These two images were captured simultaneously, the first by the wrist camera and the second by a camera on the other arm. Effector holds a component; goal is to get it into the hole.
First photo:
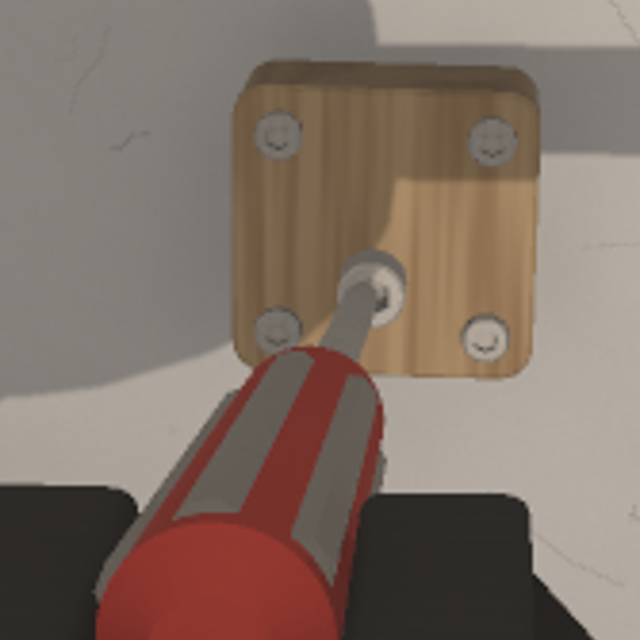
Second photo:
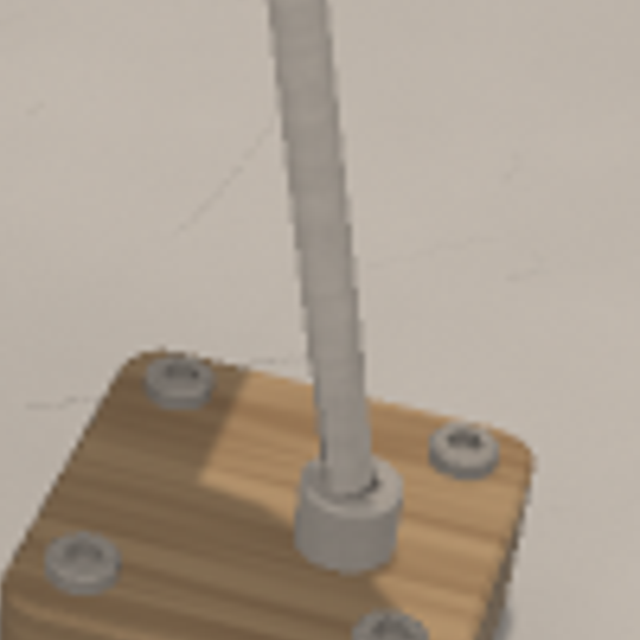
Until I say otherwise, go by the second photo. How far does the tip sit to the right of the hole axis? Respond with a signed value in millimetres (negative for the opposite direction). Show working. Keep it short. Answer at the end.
Tip at [349, 481], hole at [352, 479]
Gap along the axis ≈ 0.5 mm
Pushed straight in, it lands at [348, 486]
Its miss has a component of 3.2 px left
Scale that way ≈ 13.64 px/mm
Offset = 3.2 / 13.64 = 0.2 mm
=> -0.2
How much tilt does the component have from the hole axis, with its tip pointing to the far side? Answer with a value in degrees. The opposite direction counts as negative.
-2
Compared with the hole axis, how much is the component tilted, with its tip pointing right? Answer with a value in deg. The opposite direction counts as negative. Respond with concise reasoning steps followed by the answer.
Tip at [349, 481]
30 mm back along its center line: [309, 108]
If it were straight, that would be at [403, 121]
The difference has a component of 95.6 px left
At about 15.19 px/mm, that's 95.6 / 15.19 = 6.3 mm
Its back end leans asin(6.3 / 30) = 12° that way, so its tip points right
=> 12
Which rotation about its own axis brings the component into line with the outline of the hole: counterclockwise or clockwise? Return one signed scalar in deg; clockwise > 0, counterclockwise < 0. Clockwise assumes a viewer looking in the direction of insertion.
1
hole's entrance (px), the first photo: [371, 297]
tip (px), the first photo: [362, 297]
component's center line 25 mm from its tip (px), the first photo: [351, 323]
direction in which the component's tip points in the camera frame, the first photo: [-0.03, -0.04, 1.00]
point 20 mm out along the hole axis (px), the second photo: [387, 249]
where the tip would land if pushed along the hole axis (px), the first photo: [362, 296]
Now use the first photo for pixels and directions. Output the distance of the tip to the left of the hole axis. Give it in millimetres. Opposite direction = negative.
1.0
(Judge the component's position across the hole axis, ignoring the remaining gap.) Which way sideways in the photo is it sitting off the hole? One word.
left
